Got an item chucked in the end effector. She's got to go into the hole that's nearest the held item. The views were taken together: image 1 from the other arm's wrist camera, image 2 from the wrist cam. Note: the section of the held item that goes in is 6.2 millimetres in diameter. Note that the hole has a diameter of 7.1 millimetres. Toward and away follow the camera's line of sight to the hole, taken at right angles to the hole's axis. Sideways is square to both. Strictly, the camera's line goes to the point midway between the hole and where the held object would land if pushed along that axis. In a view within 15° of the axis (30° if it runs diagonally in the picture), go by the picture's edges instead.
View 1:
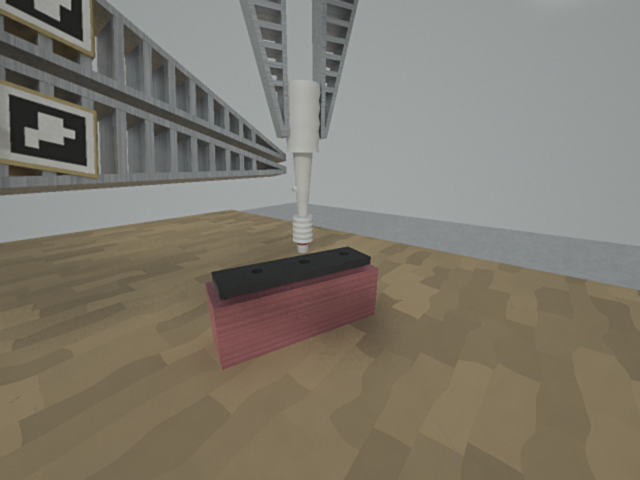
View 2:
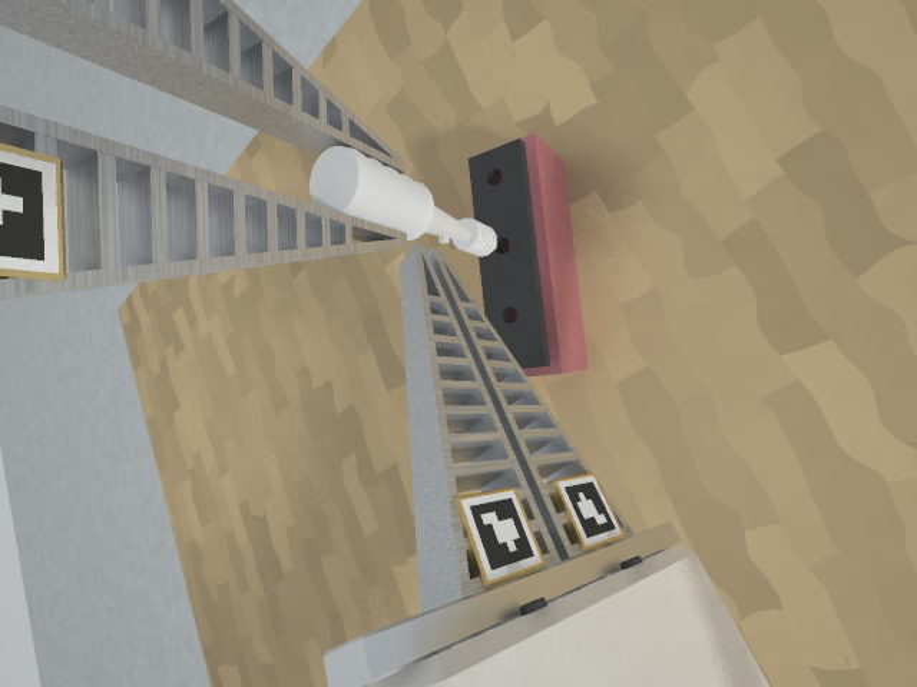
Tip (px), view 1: (302, 251)
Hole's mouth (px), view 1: (304, 261)
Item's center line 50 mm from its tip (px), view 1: (302, 165)
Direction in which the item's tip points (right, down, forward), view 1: [-0.02, 0.94, 0.35]
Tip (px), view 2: (490, 244)
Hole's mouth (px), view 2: (502, 245)
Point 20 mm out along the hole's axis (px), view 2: (477, 236)
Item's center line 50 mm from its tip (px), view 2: (422, 216)
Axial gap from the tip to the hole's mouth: 6.4 mm
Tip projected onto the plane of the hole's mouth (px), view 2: (498, 247)
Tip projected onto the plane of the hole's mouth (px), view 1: (303, 260)
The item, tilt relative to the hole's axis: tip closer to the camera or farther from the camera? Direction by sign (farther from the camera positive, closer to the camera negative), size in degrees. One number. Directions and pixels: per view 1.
3
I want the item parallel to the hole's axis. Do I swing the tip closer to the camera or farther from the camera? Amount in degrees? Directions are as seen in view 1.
Closer, 3 deg
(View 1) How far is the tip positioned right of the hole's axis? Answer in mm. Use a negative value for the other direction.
-0.9
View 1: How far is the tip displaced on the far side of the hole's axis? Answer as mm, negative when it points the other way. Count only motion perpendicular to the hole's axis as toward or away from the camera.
1.6
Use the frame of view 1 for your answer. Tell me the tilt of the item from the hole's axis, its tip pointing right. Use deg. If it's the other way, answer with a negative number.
-1
